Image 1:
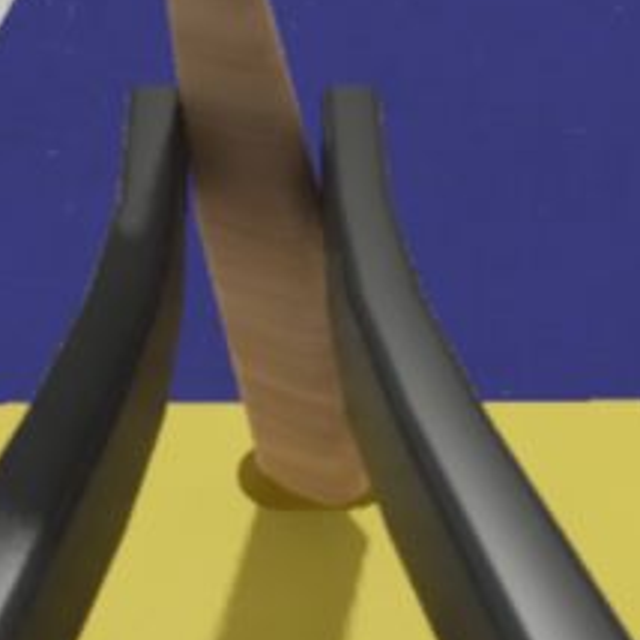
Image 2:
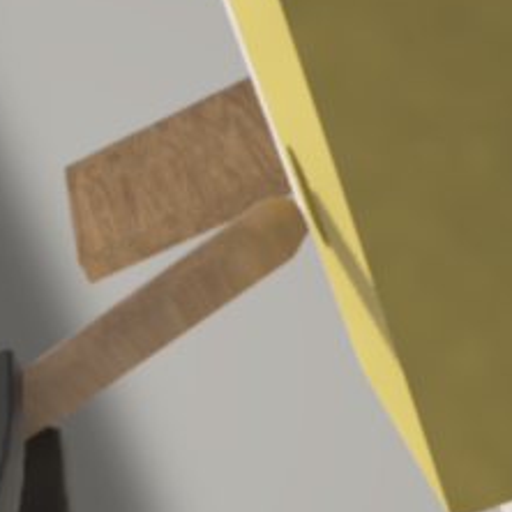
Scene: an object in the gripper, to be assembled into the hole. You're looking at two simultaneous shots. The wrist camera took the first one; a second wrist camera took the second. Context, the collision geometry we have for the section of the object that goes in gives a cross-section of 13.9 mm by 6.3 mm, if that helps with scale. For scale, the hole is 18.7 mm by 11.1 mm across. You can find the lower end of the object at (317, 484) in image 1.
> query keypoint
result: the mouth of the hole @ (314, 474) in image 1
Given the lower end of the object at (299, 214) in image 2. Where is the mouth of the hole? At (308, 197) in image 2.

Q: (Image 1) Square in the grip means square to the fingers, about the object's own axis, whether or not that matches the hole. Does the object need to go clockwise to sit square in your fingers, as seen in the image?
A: No
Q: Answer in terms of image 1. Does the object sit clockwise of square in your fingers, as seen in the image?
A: Yes
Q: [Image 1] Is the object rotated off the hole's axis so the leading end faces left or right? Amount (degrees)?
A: Right, 7°
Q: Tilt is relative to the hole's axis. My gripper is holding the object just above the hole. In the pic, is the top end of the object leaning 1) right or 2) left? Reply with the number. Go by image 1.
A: 2
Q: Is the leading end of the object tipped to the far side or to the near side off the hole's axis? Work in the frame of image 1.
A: Far side
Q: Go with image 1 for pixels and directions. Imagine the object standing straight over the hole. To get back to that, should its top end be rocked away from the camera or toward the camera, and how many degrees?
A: Away from the camera, 11 degrees.
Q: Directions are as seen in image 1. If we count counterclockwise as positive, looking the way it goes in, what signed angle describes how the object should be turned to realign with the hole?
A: 28°
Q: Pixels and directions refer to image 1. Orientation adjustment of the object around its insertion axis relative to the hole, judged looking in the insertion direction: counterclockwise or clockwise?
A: counterclockwise
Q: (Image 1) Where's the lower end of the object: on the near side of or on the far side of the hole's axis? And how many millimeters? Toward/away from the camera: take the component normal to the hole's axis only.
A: Near side, 4.0 mm
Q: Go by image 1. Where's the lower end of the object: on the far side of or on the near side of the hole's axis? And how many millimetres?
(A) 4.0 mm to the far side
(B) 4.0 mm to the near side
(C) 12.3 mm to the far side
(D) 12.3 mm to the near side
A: B
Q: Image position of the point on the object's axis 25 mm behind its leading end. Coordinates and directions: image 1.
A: (291, 358)
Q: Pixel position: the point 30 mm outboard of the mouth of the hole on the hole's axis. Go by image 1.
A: (319, 284)
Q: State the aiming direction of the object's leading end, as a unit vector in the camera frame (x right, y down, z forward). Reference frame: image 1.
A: [0.14, 0.71, 0.69]
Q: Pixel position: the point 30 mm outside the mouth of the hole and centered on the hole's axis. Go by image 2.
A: (133, 276)
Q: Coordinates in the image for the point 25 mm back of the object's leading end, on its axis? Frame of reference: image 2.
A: (164, 308)
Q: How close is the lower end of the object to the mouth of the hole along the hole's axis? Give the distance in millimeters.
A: 2.6 mm
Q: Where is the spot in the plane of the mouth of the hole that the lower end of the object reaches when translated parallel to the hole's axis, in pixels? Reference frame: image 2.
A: (315, 207)
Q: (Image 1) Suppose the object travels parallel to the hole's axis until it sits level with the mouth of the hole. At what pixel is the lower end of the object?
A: (316, 500)
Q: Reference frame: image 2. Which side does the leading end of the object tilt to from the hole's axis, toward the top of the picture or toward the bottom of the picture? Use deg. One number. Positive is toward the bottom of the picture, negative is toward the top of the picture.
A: -12
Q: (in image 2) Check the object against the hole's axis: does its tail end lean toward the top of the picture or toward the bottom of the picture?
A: Down
